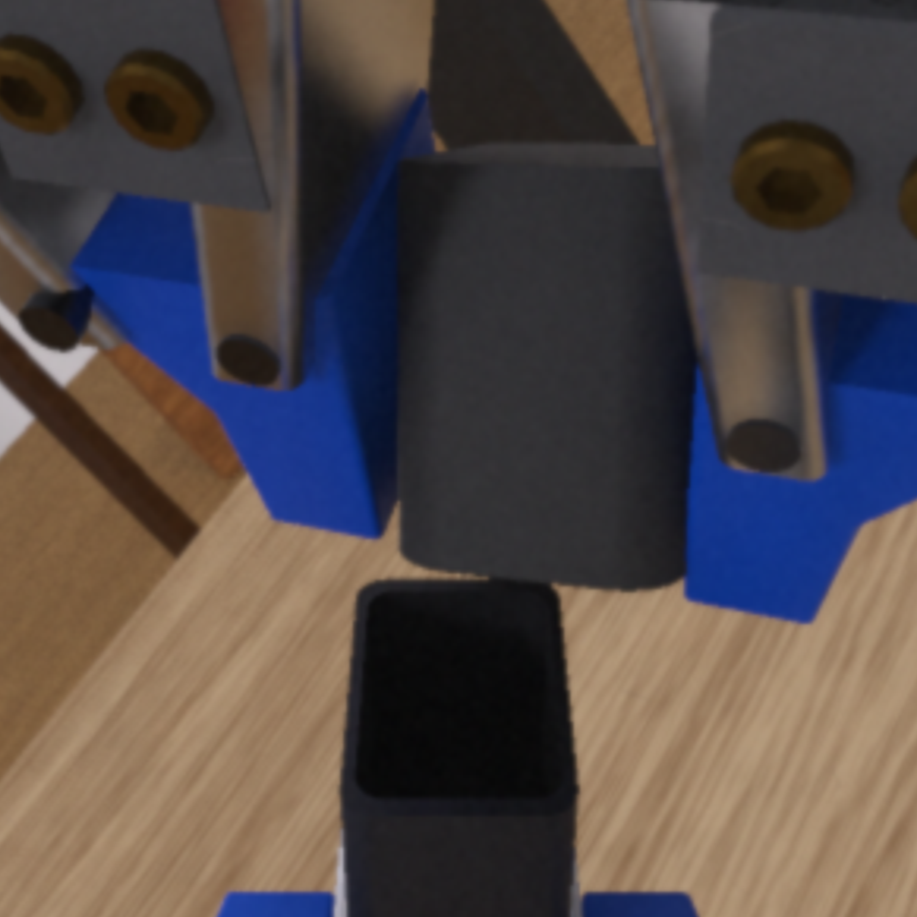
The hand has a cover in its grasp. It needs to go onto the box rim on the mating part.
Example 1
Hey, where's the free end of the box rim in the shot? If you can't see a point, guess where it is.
(458, 685)
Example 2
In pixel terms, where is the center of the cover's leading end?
(573, 520)
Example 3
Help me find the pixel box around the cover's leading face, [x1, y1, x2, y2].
[380, 461, 732, 599]
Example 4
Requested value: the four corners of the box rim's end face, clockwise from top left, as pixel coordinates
(357, 578), (558, 578), (582, 816), (336, 816)
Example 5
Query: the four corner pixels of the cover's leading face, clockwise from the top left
(380, 566), (497, 461), (732, 482), (676, 599)
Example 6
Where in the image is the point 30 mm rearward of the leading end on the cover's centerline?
(583, 153)
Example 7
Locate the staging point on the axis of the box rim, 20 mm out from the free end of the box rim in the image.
(459, 482)
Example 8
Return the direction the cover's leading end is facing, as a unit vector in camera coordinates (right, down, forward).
[-0.01, 0.97, 0.25]
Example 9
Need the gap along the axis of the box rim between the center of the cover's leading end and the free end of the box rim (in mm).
8.9 mm
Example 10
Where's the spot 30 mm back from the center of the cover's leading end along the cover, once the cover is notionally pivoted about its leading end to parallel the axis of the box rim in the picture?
(592, 184)
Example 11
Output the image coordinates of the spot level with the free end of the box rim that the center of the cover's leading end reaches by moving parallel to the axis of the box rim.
(568, 602)
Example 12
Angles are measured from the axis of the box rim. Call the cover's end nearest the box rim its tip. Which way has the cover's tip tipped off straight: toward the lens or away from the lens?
Toward the lens, by 19°.
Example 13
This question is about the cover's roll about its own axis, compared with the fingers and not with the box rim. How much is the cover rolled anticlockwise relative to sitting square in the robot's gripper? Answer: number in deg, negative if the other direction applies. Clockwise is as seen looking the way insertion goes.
-1
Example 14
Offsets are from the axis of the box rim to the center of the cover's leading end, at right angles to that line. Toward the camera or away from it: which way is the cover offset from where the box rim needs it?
Away
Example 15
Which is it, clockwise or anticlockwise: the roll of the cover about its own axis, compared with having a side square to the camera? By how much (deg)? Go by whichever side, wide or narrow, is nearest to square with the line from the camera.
clockwise, 13°
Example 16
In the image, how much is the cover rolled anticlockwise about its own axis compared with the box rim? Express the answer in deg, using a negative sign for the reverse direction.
-18
